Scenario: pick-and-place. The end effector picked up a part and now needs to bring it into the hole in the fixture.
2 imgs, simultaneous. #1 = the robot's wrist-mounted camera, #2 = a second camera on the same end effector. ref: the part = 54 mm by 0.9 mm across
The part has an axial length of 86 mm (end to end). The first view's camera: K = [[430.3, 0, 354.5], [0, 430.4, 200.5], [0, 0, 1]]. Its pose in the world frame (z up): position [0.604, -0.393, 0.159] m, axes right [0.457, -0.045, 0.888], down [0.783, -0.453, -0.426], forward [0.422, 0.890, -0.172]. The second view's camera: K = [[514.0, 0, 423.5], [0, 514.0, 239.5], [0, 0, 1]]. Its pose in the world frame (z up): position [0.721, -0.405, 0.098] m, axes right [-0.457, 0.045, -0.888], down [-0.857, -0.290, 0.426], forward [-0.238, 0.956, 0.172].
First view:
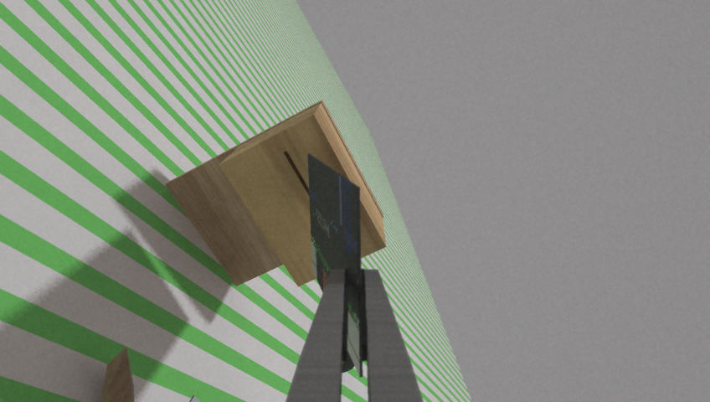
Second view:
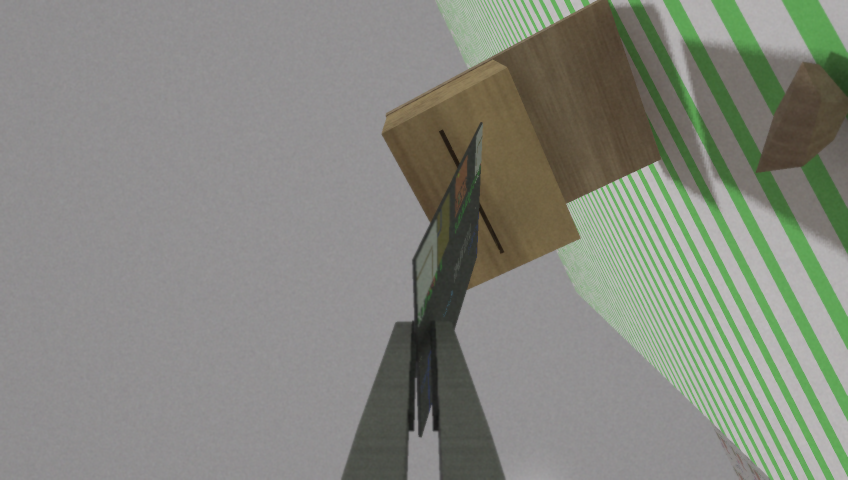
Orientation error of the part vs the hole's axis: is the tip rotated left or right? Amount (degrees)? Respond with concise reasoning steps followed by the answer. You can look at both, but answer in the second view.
Tip at (478, 194)
50 mm back along its center line: (450, 270)
If it were straight, that would be at (498, 251)
The difference has a component of 52.6 px left
At about 3.59 px/mm, that's 52.6 / 3.59 = 14.7 mm
Its back end leans asin(14.7 / 50) = 17° that way, so its tip points right
Answer: Right, 17°

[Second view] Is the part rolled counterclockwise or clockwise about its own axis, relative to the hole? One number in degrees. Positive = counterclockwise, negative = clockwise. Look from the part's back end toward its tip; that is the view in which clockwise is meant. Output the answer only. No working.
-27

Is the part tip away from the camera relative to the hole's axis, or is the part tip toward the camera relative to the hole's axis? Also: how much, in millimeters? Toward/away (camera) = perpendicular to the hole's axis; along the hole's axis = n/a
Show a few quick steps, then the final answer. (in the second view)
The second view: tip at (478, 194), hole at (473, 194)
The first view: tip at (310, 212), hole at (314, 202)
Let g be the gap along the axis, d the offset away from the second view's camera, and s the offset to the right in the second view
s ≈ 2.0 mm
In the second view it looks 0.4 mm out along the axis: 0.33 g + 0.94 d - 0.01 s = 0.4
In the first view it looks 5.1 mm out along the axis: 0.37 g - 0.75 d + 0.55 s = 5.1
Solving: g = 6.8 mm, d = -2.0 mm
Answer: Toward, 2.0 mm

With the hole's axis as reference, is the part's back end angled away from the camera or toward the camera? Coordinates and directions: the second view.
Away
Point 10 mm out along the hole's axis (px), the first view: (312, 210)
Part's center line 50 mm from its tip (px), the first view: (332, 246)
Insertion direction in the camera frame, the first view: [0.01, -0.35, 0.94]
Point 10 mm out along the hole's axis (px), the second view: (476, 203)
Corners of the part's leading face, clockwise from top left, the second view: (480, 125), (482, 126), (477, 253), (475, 253)
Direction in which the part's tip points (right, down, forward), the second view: [0.25, -0.51, 0.82]
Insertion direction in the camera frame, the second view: [-0.01, -0.39, 0.92]
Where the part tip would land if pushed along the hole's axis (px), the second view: (476, 188)
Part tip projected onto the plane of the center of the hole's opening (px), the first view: (312, 207)

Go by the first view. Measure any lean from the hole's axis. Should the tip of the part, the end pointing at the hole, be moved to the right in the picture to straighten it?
Yes

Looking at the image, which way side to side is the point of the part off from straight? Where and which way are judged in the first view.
Left
